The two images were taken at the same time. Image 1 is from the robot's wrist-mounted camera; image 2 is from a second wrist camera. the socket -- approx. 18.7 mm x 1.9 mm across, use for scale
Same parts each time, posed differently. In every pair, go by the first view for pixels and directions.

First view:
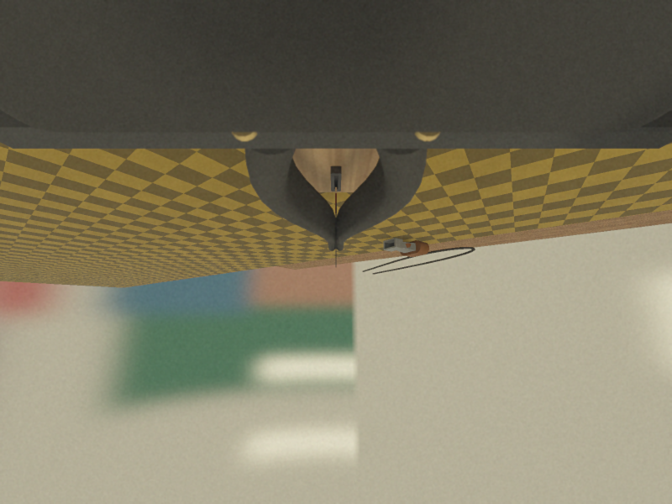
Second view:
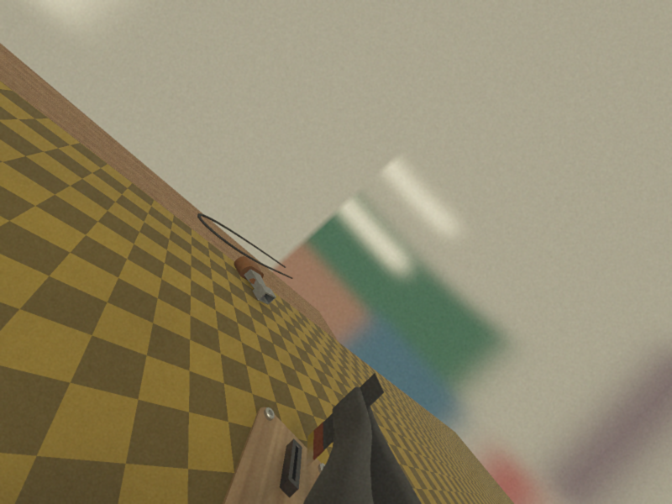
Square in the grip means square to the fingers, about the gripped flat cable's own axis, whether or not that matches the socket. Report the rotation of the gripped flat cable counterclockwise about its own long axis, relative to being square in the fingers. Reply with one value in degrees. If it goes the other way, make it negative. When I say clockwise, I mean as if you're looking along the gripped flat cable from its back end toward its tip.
0.0

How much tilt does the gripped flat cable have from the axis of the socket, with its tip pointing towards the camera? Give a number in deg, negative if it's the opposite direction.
0.0

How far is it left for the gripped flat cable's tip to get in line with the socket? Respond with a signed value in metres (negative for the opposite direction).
0.0000

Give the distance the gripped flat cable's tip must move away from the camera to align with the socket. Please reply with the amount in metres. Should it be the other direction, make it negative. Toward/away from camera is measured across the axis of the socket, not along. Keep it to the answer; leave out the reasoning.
0.0000

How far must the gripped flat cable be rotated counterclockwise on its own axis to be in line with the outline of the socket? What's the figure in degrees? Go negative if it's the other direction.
0.0
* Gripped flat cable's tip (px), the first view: (336, 193)

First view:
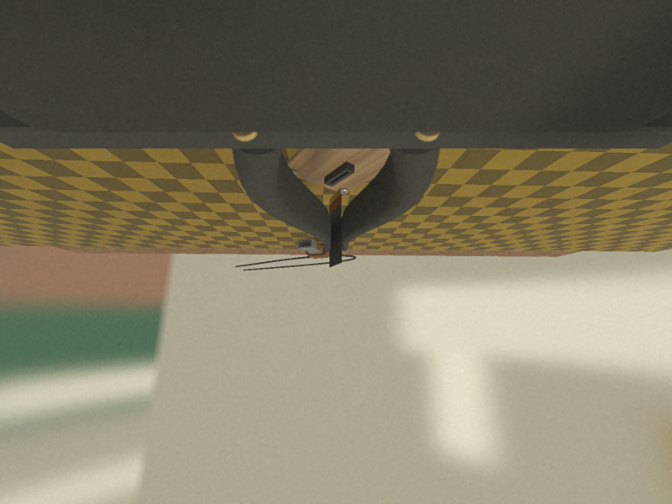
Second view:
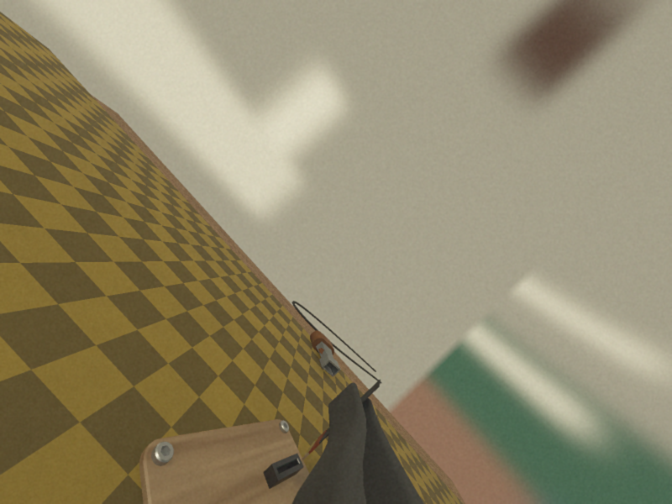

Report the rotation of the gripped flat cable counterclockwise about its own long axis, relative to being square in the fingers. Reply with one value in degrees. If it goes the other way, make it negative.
-23.3

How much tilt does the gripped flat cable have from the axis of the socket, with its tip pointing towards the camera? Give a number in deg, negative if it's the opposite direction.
0.0

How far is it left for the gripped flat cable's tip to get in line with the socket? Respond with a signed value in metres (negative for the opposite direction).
-0.0022

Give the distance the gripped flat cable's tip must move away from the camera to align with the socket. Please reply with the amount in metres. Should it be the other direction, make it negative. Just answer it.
-0.0015

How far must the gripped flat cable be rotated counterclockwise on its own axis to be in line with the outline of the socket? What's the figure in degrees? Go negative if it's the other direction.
-14.3
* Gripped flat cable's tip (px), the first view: (335, 193)

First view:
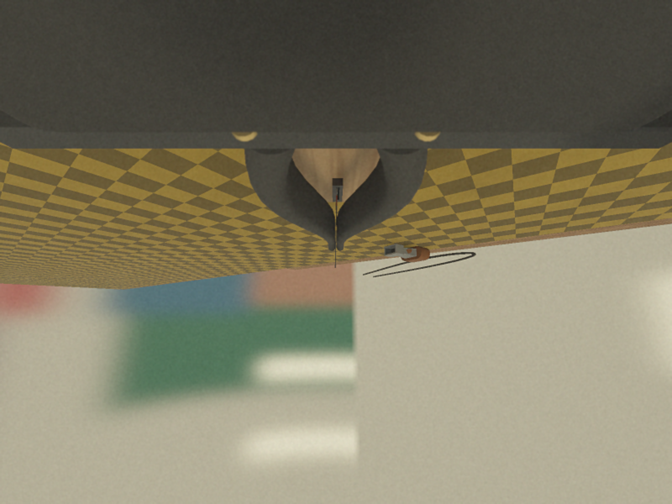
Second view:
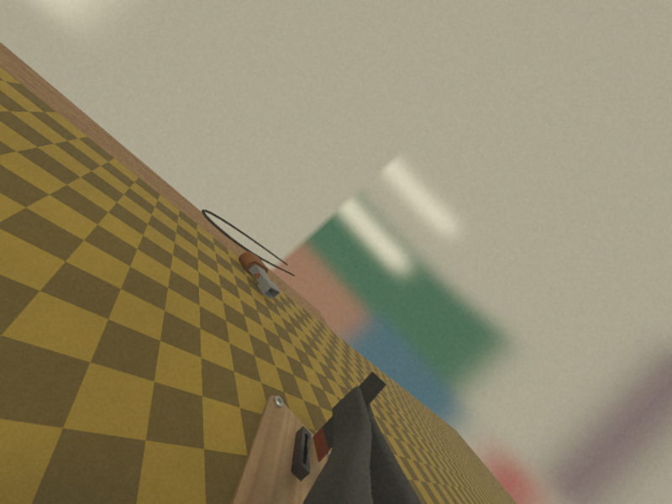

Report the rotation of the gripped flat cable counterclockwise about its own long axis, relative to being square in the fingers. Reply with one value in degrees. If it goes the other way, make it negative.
0.1

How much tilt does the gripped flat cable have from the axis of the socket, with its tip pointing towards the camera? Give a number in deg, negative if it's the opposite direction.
11.3

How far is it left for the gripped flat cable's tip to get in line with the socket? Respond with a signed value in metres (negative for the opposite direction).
-0.0004

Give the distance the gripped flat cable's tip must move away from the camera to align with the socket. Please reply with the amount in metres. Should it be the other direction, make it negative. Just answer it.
0.0065

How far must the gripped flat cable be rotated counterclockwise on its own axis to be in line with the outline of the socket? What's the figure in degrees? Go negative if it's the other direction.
0.0
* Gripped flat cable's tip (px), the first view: (336, 192)

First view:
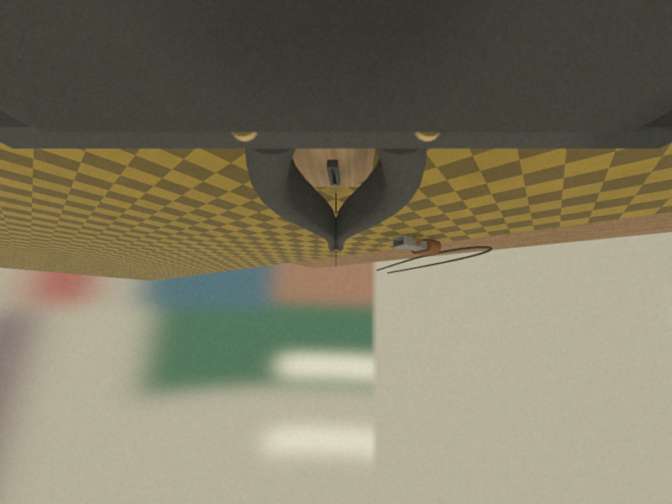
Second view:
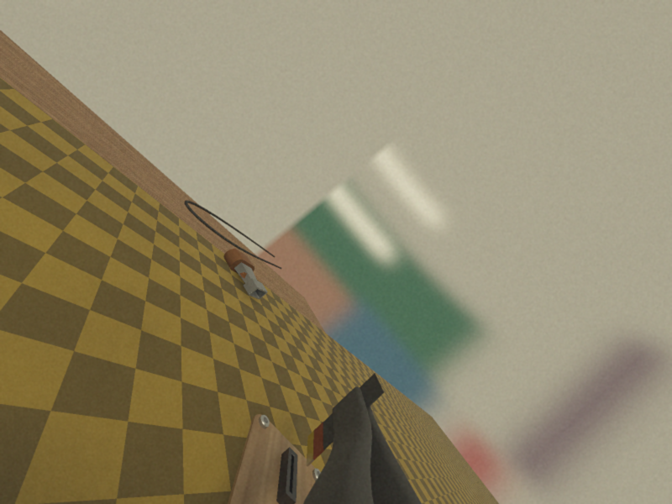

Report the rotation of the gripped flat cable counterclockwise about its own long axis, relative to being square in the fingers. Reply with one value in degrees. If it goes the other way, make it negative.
0.0

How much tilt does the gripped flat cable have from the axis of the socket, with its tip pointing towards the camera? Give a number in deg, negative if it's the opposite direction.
-0.3

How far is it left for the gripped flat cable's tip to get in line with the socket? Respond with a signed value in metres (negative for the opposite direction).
0.0018

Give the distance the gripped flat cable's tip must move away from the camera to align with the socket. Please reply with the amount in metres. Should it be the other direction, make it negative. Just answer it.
-0.0018

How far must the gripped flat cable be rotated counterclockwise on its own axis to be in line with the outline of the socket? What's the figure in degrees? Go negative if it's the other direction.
4.3
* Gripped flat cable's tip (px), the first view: (335, 193)

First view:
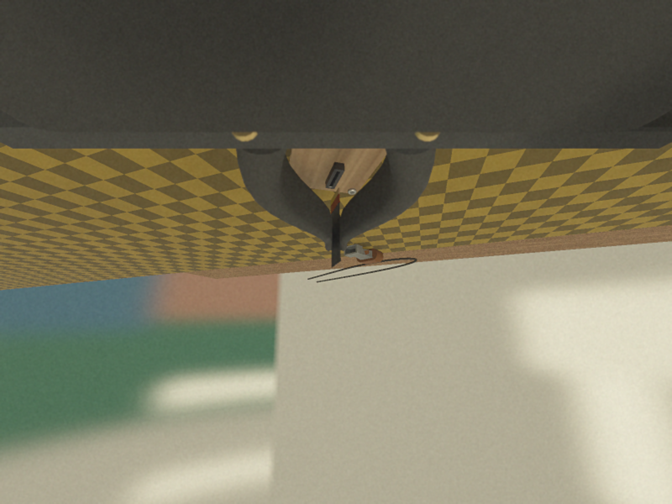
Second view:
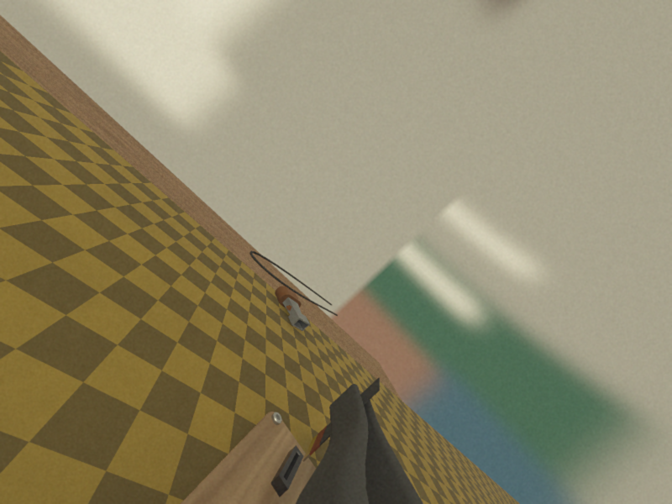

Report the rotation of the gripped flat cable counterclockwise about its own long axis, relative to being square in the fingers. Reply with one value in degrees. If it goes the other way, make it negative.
-16.6

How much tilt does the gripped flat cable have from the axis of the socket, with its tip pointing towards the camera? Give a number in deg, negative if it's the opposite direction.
0.0

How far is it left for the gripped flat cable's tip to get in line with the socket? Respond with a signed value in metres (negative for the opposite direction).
0.0002

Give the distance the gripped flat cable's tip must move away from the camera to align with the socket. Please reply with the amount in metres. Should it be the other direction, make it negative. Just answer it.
-0.0001

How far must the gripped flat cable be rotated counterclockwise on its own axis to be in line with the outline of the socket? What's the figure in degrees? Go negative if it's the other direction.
0.0
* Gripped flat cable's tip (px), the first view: (334, 194)

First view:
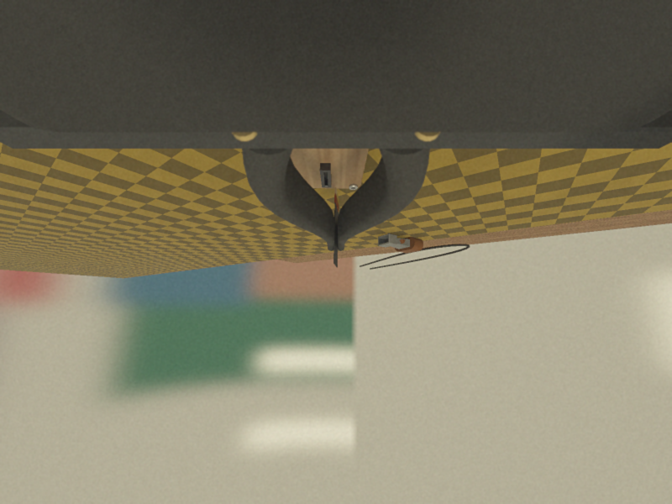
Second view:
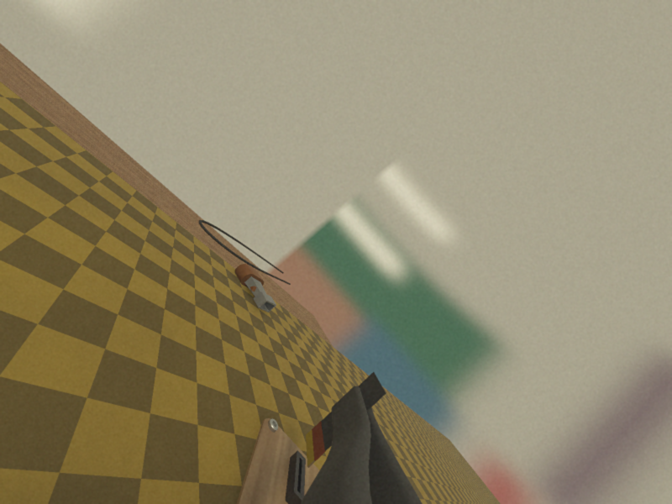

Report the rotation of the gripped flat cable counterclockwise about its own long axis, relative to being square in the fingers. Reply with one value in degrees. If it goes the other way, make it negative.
6.1

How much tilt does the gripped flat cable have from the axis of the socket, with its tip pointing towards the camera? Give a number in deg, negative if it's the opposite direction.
0.0

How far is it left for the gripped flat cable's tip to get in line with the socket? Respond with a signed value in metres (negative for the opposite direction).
0.0072

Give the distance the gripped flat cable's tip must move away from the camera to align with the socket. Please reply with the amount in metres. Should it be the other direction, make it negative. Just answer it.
0.0025

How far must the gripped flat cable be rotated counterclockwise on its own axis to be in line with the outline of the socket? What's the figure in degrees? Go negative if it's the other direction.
-6.0
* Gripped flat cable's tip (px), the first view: (336, 193)
